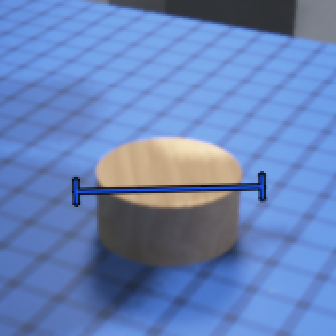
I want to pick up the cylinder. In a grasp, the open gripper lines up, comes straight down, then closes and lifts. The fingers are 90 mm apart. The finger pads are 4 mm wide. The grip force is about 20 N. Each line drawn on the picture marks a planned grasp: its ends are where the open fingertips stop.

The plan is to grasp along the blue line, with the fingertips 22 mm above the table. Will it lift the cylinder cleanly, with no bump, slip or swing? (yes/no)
yes
